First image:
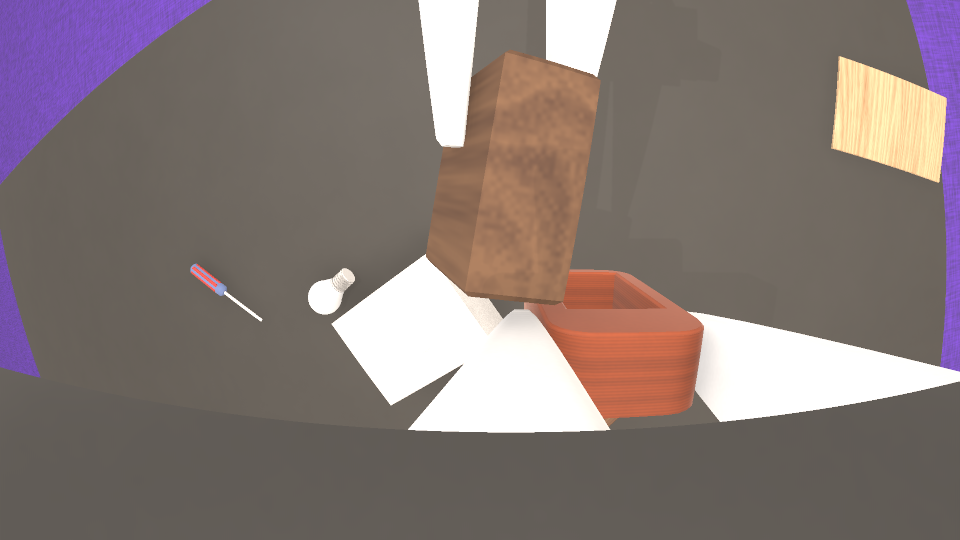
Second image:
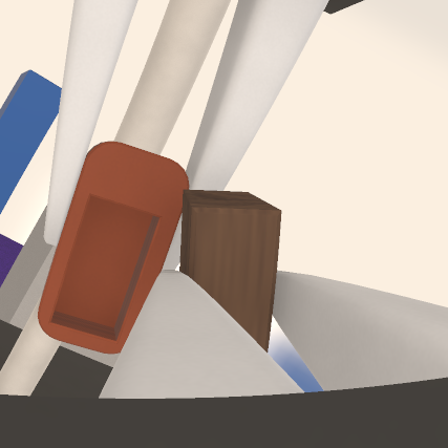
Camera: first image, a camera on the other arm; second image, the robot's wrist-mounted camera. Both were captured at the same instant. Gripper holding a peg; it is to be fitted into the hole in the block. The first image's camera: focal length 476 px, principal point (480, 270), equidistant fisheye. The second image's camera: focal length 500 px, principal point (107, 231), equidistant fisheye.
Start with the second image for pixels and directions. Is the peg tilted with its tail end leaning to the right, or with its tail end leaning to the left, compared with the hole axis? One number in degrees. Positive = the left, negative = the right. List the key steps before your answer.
Leading end at (211, 255)
30 mm back along its center line: (224, 284)
If it were straight, that would be at (244, 284)
The difference has a component of 19.9 px to the left
At about 4.18 px/mm, that's 19.9 / 4.18 = 4.8 mm
Its tail end leans asin(4.8 / 30) = 9° that way, so its leading end points to the right
Final answer: 9

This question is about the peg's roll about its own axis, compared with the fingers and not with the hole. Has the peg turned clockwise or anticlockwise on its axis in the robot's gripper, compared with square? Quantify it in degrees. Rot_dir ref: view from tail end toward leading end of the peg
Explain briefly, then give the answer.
Across its leading end, its midline runs from (183, 254) to (239, 256)
Square in the fingers, that would run from (183, 254) to (239, 256)
So it's rolled about 0°
Final answer: 0°

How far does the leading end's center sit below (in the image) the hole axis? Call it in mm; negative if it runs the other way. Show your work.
Leading end at (211, 255), hole at (104, 271)
Gap along the axis ≈ 4.3 mm
Pushed straight in, it lands at (208, 252)
Its miss has a component of 18.2 px toward the top of the picture
Scale that way ≈ 3.37 px/mm
Offset = 18.2 / 3.37 = 5.4 mm
Final answer: -5.4

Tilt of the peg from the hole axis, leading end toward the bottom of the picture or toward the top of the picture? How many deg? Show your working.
Leading end at (211, 255)
30 mm back along its center line: (224, 284)
If it were straight, that would be at (244, 284)
The difference has a component of 1.0 px toward the top of the picture
At about 4.25 px/mm, that's 1.0 / 4.25 = 0.2 mm
Its tail end leans asin(0.2 / 30) = 0° that way
Final answer: 0°

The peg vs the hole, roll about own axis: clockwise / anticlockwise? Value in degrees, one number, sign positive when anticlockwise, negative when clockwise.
17

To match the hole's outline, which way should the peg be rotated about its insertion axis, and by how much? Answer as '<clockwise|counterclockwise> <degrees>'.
clockwise 17

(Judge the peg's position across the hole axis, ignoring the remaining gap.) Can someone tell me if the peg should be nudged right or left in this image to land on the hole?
It should be nudged left.

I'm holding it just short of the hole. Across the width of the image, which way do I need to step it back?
To the left.
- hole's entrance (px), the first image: (595, 287)
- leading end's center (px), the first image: (483, 280)
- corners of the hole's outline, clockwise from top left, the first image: (544, 271), (614, 272), (663, 307), (568, 308)
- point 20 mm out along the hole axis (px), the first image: (599, 204)
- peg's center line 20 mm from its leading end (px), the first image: (499, 184)
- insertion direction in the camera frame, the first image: [-0.01, 0.98, 0.18]
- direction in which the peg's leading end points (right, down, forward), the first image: [-0.17, 0.98, 0.14]
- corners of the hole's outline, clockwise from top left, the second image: (90, 196), (159, 218), (116, 341), (50, 323)
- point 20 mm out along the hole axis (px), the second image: (107, 292)
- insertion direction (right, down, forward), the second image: [-0.05, -0.18, 0.98]
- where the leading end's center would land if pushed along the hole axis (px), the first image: (483, 300)

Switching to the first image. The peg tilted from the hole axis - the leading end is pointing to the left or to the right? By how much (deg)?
8° left

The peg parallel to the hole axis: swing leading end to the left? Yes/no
no
